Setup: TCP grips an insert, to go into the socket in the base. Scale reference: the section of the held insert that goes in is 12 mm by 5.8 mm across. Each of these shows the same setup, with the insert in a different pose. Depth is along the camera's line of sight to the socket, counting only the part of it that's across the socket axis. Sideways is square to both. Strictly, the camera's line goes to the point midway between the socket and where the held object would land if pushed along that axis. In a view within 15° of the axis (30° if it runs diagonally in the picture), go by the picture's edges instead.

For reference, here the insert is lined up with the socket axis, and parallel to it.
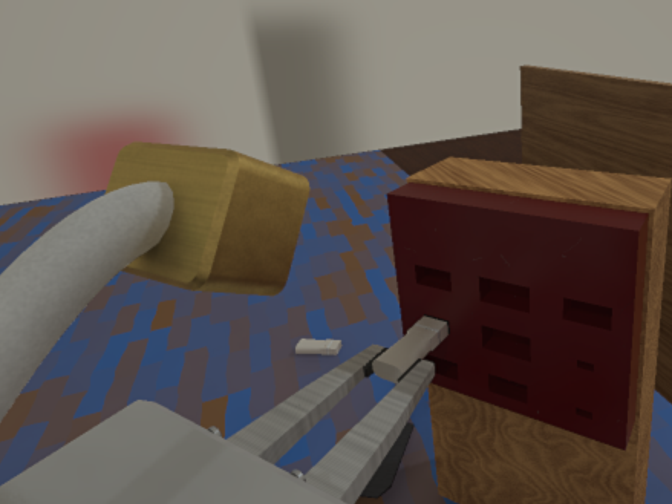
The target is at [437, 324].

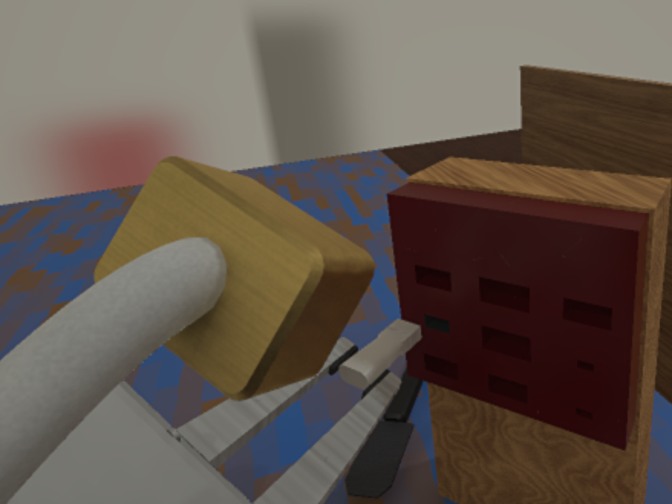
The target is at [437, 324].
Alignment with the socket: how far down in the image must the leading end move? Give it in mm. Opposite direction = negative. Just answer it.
6.6
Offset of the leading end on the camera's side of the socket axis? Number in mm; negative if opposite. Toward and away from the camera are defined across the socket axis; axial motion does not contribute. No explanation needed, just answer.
-2.3
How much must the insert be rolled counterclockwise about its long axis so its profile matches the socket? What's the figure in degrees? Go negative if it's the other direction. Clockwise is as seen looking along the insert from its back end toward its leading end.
1
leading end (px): [409, 327]
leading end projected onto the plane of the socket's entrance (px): [424, 315]

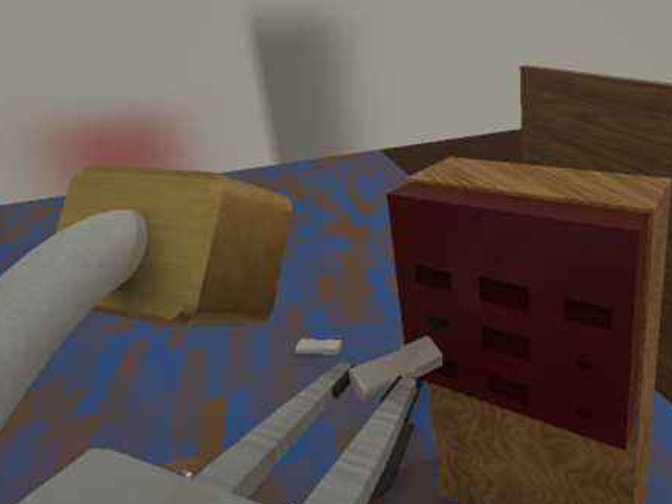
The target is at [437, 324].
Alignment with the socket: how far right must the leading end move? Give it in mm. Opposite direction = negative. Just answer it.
-7.1
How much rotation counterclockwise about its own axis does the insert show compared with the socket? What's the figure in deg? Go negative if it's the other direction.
-13
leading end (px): [435, 350]
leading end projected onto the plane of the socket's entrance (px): [451, 332]

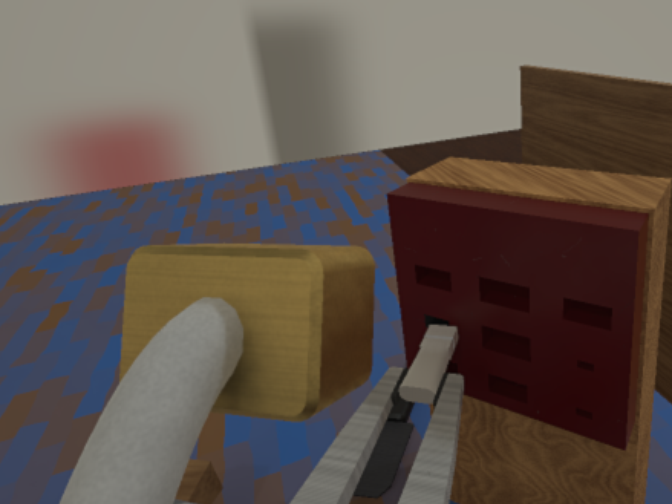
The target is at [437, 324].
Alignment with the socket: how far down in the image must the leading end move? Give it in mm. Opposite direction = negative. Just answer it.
-4.2
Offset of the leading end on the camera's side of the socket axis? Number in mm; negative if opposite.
3.9
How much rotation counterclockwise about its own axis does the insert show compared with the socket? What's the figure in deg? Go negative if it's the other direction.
0
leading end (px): [444, 330]
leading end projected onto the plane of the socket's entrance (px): [448, 326]

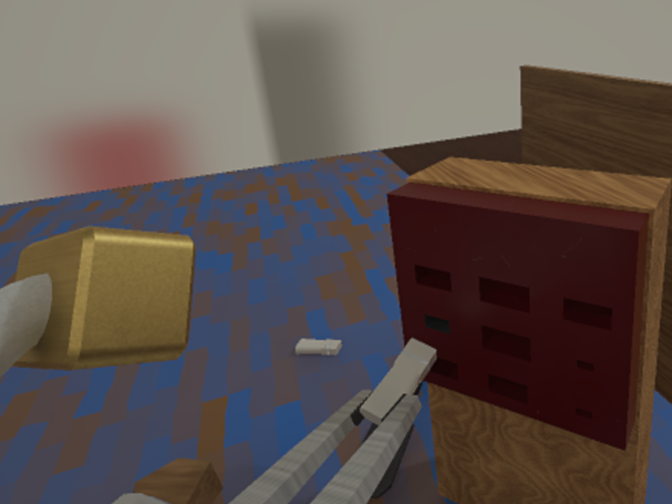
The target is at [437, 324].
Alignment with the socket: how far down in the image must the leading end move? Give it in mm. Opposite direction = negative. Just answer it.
-3.3
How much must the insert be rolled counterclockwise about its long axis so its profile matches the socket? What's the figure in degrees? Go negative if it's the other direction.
14
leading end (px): [424, 347]
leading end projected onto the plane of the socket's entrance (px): [440, 331]

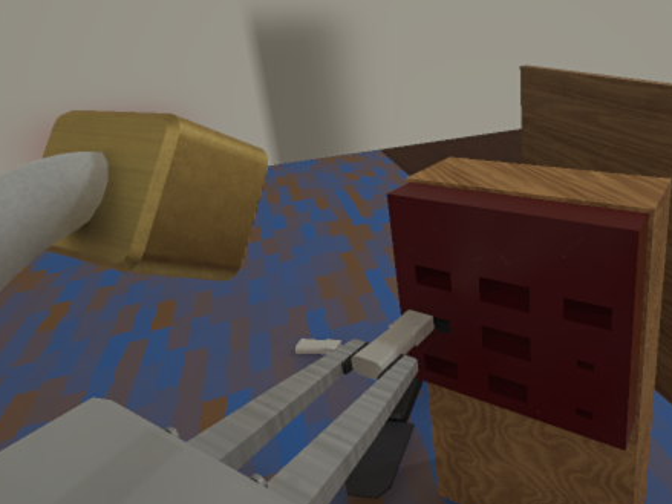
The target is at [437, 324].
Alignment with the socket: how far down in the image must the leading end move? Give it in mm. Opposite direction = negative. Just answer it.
6.0
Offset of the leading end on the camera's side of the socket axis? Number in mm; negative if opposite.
7.3
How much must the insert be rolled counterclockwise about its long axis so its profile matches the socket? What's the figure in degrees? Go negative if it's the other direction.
0
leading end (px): [421, 318]
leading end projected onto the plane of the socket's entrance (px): [436, 305]

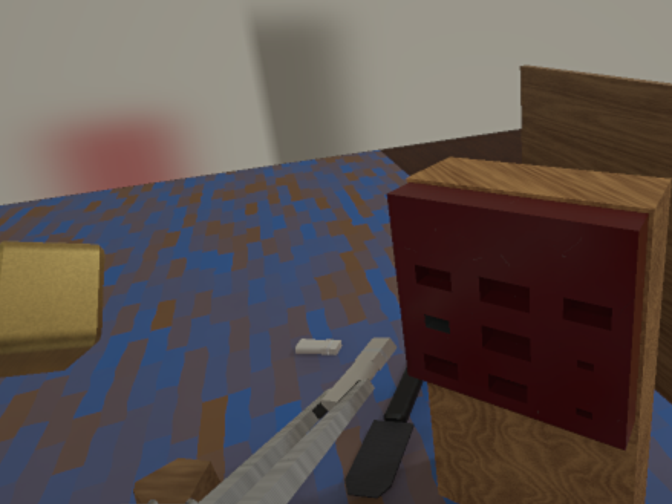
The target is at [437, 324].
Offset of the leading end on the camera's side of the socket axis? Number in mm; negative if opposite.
-18.7
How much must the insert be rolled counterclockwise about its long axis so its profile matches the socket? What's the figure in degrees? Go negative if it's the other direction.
-22
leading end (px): [385, 342]
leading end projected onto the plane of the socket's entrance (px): [402, 327]

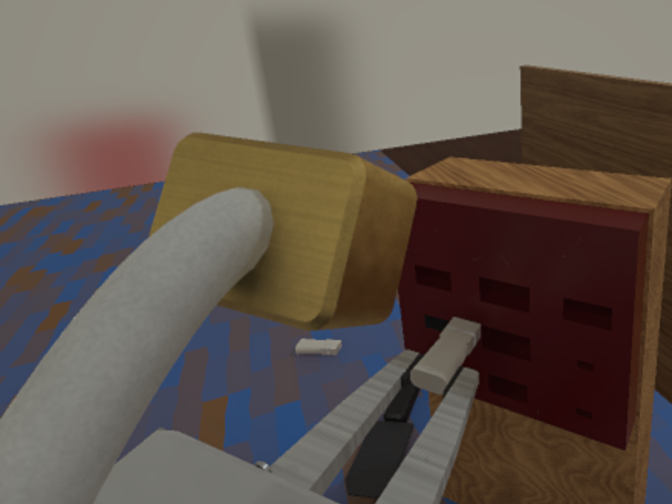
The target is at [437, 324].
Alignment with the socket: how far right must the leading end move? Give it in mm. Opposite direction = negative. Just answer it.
-9.6
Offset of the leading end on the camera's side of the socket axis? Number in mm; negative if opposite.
17.1
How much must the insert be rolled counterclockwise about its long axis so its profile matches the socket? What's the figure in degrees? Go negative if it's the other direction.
5
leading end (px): [467, 326]
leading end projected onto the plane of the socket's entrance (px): [473, 320]
